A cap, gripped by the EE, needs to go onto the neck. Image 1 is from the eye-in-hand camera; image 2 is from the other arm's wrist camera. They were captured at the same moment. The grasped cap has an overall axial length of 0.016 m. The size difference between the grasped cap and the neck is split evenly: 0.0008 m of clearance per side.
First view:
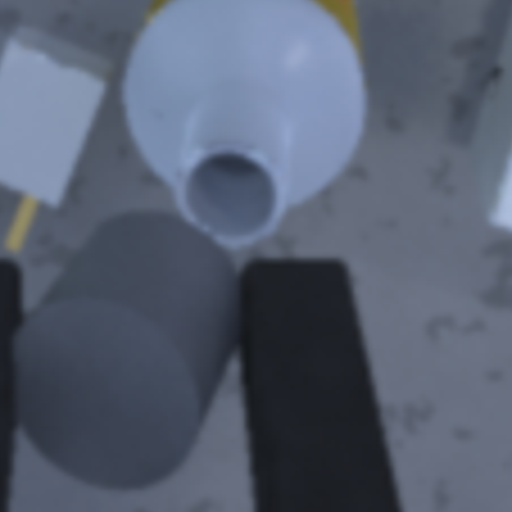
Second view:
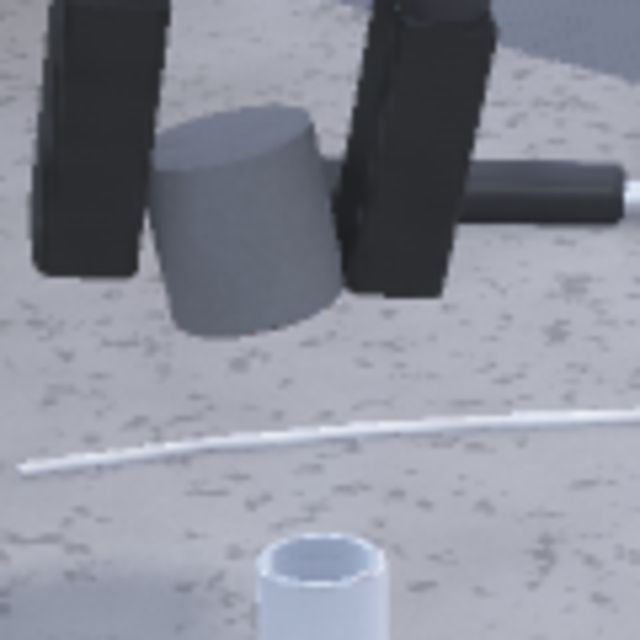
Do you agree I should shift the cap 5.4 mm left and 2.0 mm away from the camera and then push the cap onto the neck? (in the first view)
Not yet. That move goes the wrong way. Swing the cap's back end 10.5° right, pivoting on its leading end. Shift the cap 5.4 mm right and 2.0 mm away from the camera. Then guide it straight on.
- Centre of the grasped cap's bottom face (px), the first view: (159, 293)
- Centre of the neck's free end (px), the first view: (230, 195)
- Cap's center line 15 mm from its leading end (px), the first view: (106, 384)
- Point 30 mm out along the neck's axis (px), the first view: (209, 350)
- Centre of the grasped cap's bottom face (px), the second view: (259, 303)
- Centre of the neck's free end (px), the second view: (320, 559)
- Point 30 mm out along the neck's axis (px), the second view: (316, 267)
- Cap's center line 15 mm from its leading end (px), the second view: (225, 151)
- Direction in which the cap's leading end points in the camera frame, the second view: [0.21, 0.85, 0.48]
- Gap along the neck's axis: 25.9 mm
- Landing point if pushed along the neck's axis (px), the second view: (266, 552)
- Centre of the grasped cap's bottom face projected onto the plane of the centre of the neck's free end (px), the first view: (186, 169)
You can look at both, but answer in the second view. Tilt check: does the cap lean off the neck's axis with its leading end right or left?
Right
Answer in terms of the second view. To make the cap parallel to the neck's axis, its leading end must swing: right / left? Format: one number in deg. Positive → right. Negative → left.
-10.5
